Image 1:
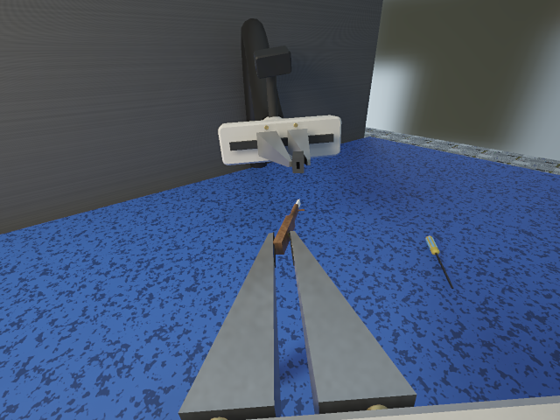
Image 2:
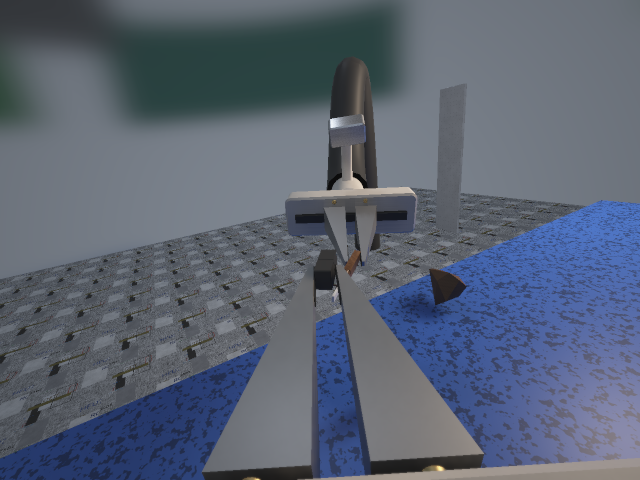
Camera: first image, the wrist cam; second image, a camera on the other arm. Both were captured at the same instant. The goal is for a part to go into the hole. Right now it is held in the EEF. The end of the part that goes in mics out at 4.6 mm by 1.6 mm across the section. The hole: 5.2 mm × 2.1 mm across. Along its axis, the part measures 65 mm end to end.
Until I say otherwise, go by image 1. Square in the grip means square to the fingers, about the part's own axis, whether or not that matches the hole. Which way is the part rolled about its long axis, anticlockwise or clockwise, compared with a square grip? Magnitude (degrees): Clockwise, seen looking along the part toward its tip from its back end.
Hard to tell from this view: probably between 22.0° clockwise and 12.0° anticlockwise. A closer look or another angle would help.
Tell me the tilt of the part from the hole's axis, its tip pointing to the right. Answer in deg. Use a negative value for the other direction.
10.1
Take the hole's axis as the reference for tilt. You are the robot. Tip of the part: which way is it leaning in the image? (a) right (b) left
a
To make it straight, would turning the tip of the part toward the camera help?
No
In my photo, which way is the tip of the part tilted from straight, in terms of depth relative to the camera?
Toward the camera
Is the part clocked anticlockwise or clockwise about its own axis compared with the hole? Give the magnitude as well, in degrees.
Can't tell exactly from this view: somewhere between 19.0° clockwise and 15.0° anticlockwise. A closer look or another angle would help.
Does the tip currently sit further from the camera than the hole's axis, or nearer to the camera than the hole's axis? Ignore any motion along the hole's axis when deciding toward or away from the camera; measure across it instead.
Further
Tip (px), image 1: (299, 201)
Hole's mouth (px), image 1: (298, 165)
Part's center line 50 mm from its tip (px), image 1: (284, 234)
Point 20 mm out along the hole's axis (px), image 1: (297, 173)
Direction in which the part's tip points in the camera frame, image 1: [0.27, -0.45, 0.85]
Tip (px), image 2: (332, 299)
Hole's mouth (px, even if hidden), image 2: (329, 258)
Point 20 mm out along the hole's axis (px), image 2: (333, 243)
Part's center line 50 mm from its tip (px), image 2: (352, 263)
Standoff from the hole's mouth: 0.0003 m
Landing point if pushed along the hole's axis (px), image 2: (332, 299)
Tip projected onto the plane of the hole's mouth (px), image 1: (299, 201)
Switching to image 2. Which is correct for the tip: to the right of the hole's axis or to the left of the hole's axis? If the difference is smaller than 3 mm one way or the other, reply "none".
Right
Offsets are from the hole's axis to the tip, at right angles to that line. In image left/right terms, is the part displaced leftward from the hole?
No
